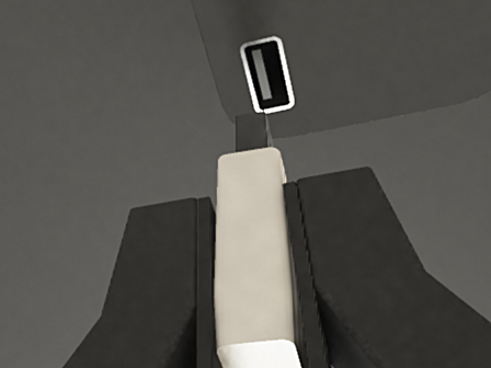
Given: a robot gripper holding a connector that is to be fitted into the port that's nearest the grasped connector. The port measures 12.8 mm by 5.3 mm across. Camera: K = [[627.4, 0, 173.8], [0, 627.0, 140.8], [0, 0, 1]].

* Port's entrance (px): (267, 76)
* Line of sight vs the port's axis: 34°
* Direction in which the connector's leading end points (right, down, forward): [0.07, -0.64, 0.77]
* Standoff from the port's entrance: 10 mm
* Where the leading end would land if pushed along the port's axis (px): (253, 103)
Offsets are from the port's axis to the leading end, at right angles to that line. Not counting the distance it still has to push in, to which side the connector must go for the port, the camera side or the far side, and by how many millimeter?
To the camera side, 5 mm.
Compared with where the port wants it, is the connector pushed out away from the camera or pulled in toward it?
Pushed out
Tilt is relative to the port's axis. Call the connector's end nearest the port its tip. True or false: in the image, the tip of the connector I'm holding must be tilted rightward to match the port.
False
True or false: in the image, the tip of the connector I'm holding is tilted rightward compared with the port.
True
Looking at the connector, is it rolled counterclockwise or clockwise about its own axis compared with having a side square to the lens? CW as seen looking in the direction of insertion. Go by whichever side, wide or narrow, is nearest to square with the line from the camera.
Counterclockwise
